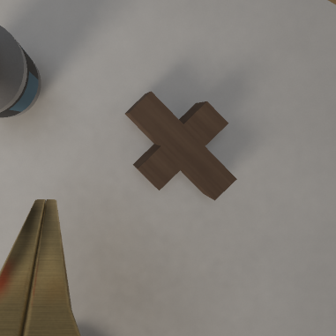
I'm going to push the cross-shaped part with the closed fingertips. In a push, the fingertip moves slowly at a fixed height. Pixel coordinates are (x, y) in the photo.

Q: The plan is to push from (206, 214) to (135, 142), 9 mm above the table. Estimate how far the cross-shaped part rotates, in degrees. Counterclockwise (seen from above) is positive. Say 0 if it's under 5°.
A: -47
